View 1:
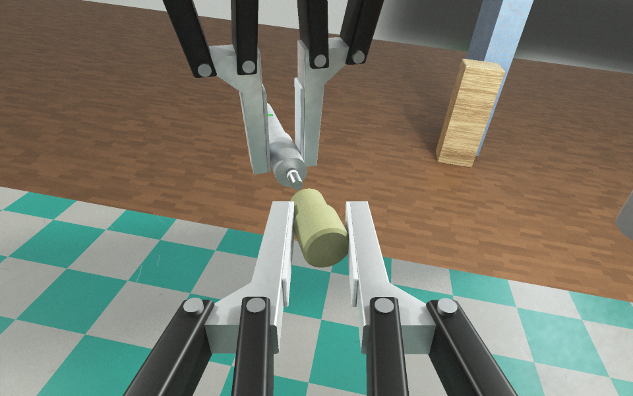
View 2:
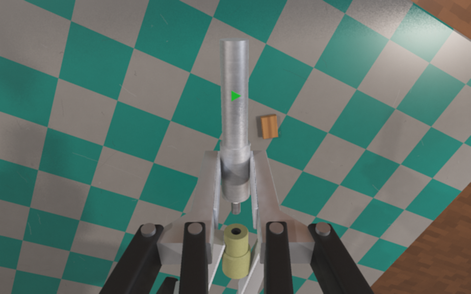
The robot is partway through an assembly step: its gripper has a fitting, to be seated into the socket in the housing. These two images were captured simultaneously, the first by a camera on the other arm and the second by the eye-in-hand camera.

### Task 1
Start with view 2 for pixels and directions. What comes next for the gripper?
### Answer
It's lined up and straight, so guide it straight in.
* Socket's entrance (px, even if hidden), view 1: [306, 203]
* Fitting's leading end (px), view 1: [297, 185]
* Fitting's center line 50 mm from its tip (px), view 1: [273, 134]
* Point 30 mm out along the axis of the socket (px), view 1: [288, 164]
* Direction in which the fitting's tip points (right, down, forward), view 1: [0.28, 0.53, -0.80]
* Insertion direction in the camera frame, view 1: [0.28, 0.53, -0.80]
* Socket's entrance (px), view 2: [236, 231]
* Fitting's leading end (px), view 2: [235, 211]
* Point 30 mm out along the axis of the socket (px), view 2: [235, 183]
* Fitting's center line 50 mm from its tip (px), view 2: [234, 118]
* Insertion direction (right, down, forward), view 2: [0.00, 0.90, 0.45]
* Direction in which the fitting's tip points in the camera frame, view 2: [0.01, 0.90, 0.44]
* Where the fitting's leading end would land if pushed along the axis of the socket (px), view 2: [235, 231]
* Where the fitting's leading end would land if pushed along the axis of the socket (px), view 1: [305, 203]
